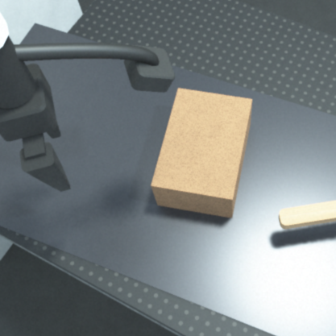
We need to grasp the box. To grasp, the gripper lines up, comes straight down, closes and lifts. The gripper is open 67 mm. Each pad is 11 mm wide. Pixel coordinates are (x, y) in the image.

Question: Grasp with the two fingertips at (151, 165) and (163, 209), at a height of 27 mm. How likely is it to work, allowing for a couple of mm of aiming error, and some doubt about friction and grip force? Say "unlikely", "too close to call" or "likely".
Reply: unlikely
